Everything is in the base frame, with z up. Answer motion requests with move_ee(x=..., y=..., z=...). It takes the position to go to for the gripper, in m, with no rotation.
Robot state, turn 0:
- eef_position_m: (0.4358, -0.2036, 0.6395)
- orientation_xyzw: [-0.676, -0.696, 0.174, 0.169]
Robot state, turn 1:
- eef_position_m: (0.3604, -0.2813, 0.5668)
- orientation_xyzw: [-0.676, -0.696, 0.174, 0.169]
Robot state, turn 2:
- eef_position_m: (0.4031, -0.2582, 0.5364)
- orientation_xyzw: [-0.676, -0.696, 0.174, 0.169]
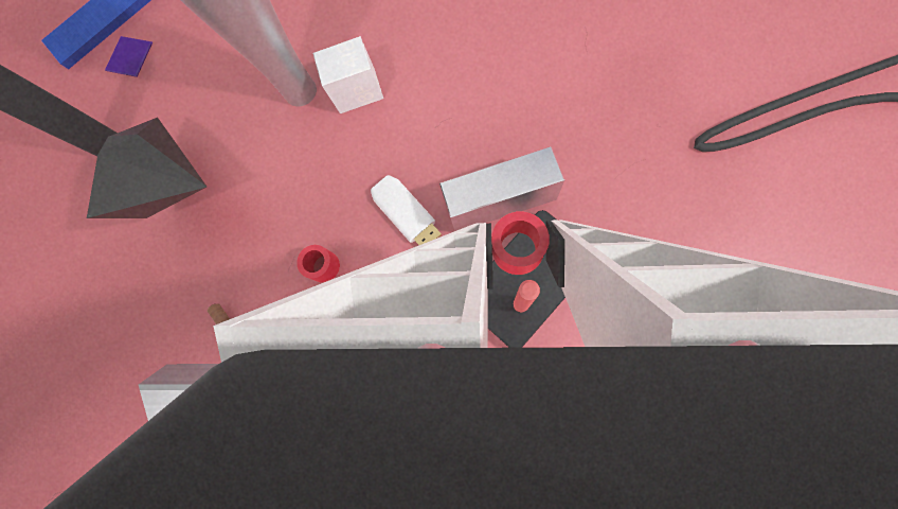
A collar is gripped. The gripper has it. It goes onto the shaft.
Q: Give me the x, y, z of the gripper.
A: (0.4031, -0.2582, 0.5364)
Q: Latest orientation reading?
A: [-0.676, -0.696, 0.174, 0.169]
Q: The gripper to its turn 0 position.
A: move_ee(x=0.4358, y=-0.2036, z=0.6395)
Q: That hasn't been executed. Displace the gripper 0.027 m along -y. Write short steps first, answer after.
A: Now at (0.4031, -0.2582, 0.5364)
Move by (0.0000, -0.0270, 0.0000)
x: 0.4031 + 0.0000 = 0.4031
y: -0.2582 - 0.0270 = -0.2852
z: 0.5364 + 0.0000 = 0.5364
Final answer: move_ee(x=0.4031, y=-0.2852, z=0.5364)
